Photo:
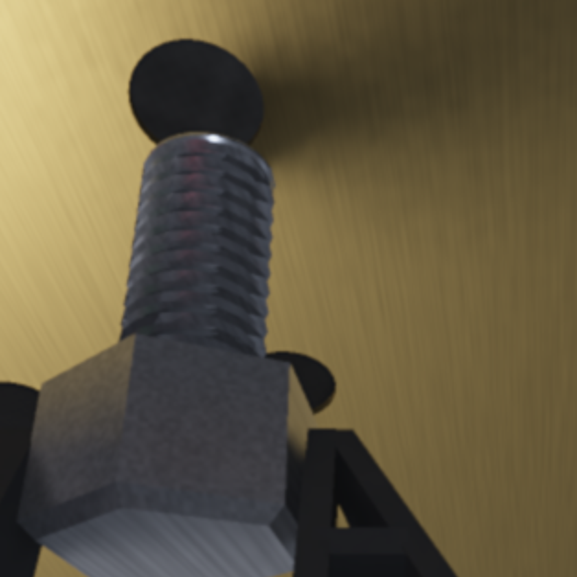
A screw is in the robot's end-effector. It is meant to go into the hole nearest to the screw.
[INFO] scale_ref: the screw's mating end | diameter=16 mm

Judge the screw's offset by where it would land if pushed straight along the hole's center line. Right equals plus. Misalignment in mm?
3.4 mm
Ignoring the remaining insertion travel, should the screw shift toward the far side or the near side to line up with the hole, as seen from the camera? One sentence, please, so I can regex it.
It should shift toward the near side.
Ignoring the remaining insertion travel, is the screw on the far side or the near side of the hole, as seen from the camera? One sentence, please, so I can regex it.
It is on the far side.
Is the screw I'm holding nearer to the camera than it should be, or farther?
It's farther than it should be.
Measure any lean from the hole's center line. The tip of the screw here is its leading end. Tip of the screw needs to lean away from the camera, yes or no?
Yes
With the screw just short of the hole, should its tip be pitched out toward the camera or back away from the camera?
Back away from the camera
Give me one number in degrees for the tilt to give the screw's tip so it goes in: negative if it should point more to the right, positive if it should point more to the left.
-5°
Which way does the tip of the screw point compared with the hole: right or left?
Left
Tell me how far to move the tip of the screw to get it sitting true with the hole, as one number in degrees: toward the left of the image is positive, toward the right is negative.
-5°
